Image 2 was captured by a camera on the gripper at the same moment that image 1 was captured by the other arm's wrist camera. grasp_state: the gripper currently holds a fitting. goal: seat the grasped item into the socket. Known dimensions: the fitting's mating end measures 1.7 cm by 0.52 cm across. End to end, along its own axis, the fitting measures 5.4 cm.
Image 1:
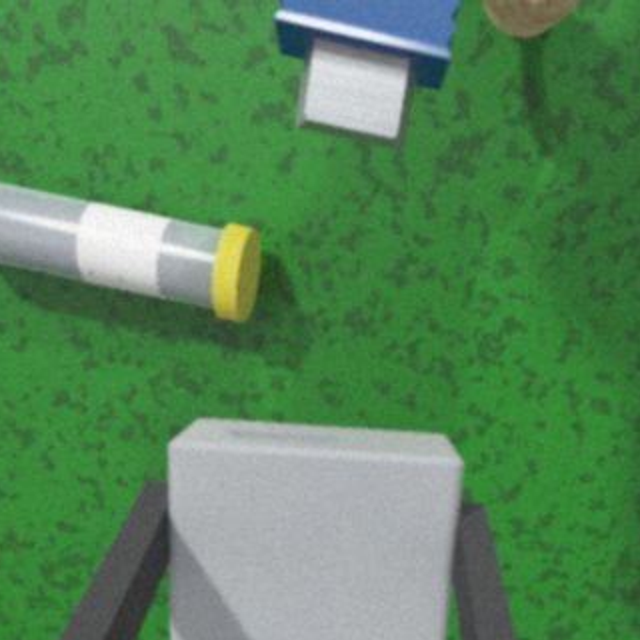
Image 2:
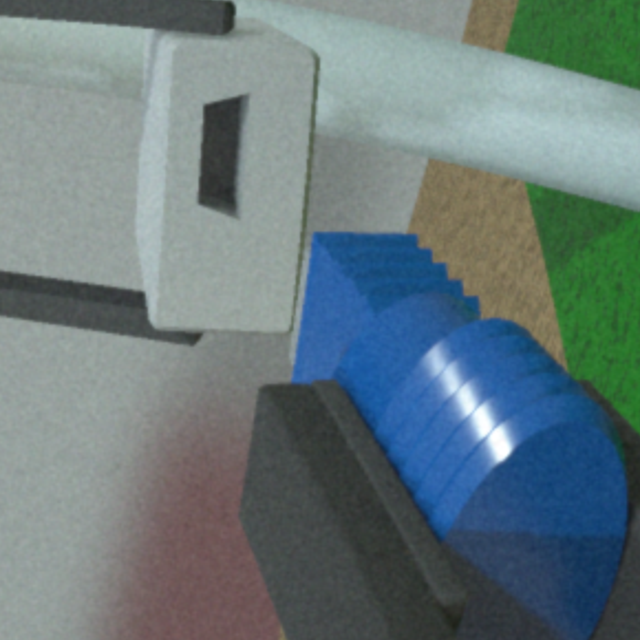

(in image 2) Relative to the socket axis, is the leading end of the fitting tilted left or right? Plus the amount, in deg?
8° left

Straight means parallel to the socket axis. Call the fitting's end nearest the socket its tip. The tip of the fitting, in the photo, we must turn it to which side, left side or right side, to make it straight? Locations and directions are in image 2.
right

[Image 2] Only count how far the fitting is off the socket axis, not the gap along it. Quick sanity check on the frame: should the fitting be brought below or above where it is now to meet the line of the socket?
Above

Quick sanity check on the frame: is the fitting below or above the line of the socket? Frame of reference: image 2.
Below

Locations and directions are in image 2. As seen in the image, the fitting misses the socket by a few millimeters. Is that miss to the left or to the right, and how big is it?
To the right, 6.3 mm

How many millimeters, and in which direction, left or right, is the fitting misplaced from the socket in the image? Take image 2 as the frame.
6.3 mm, right

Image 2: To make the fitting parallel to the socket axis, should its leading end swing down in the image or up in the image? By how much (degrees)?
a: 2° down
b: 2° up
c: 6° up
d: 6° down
d

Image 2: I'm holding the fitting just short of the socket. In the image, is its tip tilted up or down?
Up
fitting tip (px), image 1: (350, 134)
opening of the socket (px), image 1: (286, 436)
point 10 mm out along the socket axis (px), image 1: (288, 372)
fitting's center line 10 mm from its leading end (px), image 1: (361, 63)
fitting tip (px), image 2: (317, 302)
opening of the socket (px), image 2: (223, 156)
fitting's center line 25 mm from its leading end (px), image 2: (394, 412)
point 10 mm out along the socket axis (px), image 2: (231, 169)
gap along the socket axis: 45.1 mm
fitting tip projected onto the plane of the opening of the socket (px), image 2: (261, 208)
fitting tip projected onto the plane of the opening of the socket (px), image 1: (334, 433)

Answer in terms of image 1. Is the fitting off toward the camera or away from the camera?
away from the camera

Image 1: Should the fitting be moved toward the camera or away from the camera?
toward the camera
